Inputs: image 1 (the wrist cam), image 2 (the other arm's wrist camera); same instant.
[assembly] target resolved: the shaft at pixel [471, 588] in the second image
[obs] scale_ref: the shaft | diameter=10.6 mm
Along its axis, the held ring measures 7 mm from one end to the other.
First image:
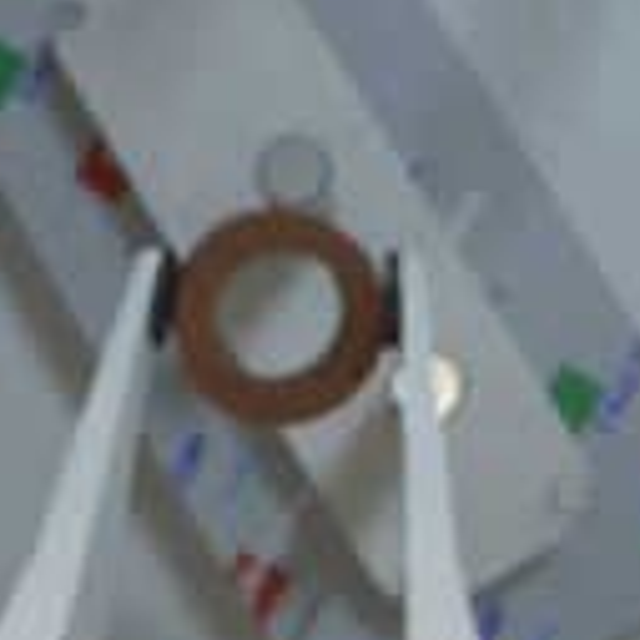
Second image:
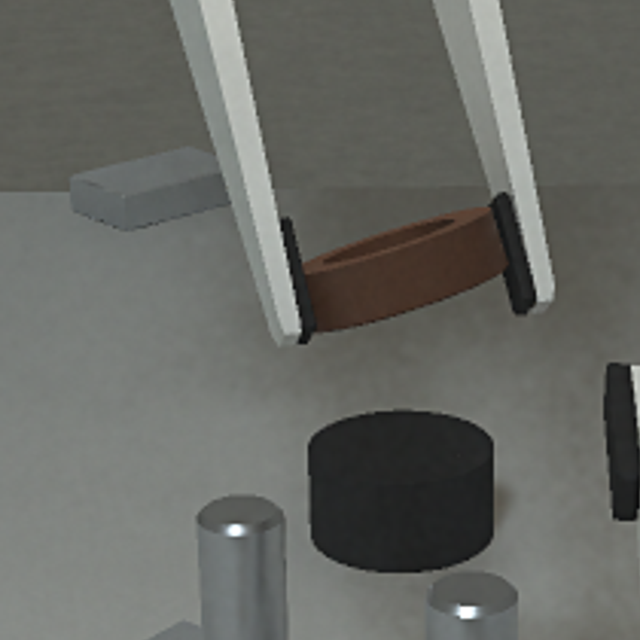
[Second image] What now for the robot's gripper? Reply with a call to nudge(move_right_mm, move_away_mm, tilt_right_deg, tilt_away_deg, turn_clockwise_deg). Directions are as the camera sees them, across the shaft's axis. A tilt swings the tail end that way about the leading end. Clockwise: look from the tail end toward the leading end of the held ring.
nudge(7.1, -21.2, 17, -12, 0)
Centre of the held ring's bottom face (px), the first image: (273, 310)
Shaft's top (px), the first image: (293, 169)
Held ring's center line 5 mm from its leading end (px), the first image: (280, 318)
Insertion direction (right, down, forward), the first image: [-0.02, 0.10, 0.99]
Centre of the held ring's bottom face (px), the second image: (407, 298)
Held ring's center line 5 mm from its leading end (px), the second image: (394, 257)
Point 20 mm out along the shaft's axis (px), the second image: (471, 425)
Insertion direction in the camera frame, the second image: [0.00, 0.92, 0.40]
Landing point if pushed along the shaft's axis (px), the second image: (410, 509)
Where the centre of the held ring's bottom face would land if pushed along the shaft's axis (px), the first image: (286, 331)
